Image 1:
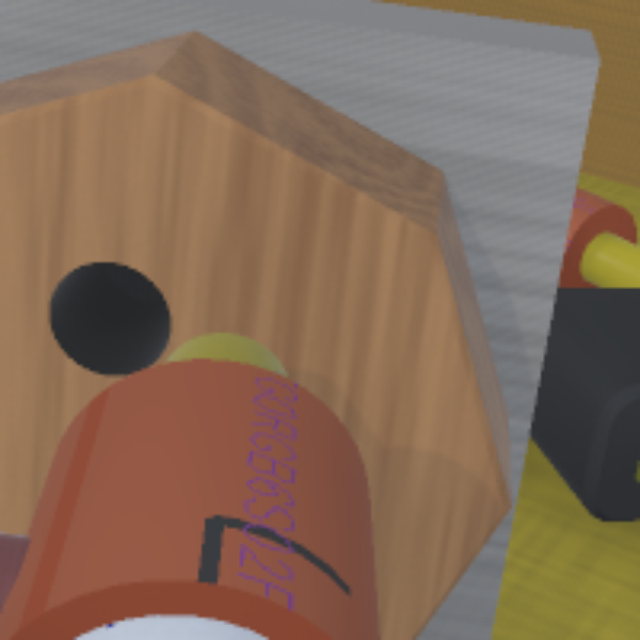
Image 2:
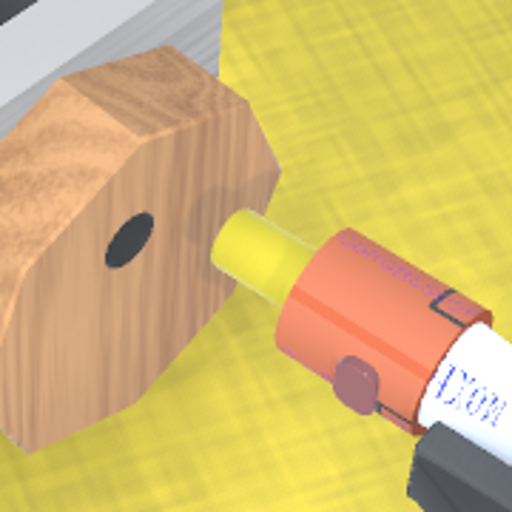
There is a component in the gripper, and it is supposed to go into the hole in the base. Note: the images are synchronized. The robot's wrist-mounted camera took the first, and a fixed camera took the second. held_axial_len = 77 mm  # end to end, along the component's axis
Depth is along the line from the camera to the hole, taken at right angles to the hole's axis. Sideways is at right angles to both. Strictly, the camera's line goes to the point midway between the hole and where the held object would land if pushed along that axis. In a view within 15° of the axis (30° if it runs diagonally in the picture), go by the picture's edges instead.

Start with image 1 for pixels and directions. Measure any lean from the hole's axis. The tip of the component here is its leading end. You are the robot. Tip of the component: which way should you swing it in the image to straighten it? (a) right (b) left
a
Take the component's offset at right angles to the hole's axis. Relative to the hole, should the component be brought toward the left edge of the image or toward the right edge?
It should be brought toward the left edge.
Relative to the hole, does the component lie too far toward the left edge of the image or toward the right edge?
It lies too far toward the right edge.
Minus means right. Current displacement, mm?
-12 mm
